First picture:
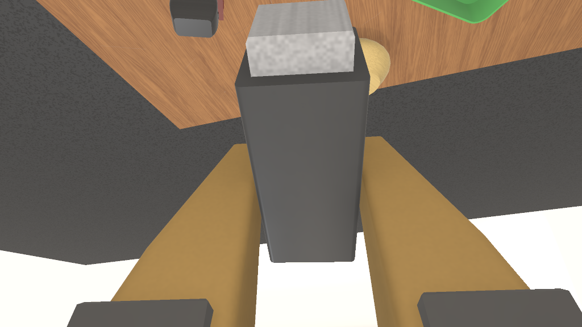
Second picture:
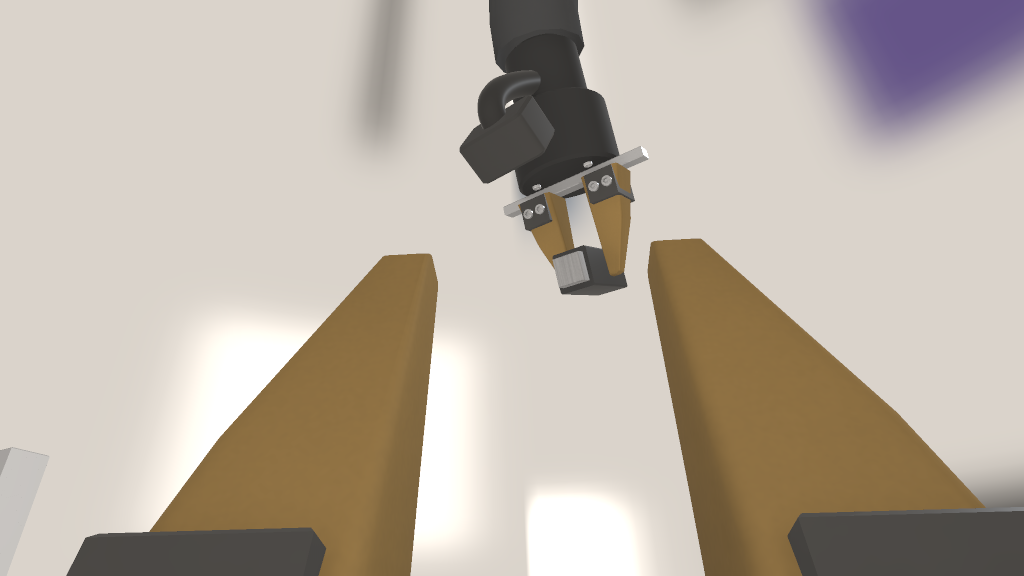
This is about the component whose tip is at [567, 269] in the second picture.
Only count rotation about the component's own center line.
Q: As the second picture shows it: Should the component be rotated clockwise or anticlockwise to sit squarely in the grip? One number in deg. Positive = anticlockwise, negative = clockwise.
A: 1
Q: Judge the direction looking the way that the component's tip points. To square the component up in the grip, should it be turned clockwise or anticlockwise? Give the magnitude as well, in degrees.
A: Clockwise, 1°
